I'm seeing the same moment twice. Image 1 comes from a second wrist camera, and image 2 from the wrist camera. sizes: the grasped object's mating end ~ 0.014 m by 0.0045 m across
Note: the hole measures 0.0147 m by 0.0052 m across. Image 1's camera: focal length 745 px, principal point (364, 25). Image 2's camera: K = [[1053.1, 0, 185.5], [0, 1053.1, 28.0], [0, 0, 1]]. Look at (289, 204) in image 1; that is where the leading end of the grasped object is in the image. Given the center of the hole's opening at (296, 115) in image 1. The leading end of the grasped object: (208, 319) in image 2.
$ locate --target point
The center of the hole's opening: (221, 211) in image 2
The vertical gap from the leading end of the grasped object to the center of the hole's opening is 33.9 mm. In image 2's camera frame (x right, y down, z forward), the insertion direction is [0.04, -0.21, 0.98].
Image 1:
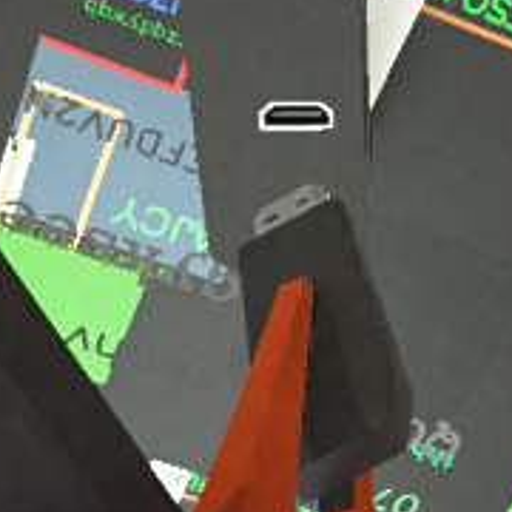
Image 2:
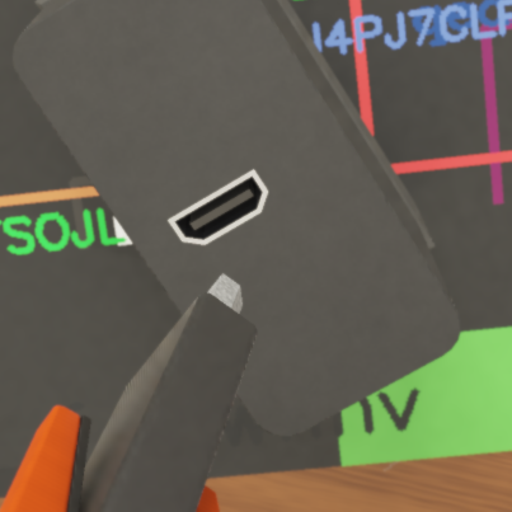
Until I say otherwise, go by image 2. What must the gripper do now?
Swing the grasped object's rear end 13 deg right and 5 deg toward the camera, pivoting on its tip. Roll it 24 deg clockwise, as seen from its rear end. Shift the grasped object 1.6 mm right and 1.0 mm toward the camera. Then guide it straight in.
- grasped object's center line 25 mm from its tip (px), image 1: (312, 305)
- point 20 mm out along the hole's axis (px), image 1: (287, 163)
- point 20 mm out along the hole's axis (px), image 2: (221, 265)
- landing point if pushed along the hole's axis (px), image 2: (211, 217)
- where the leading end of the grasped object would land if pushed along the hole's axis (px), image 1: (304, 115)
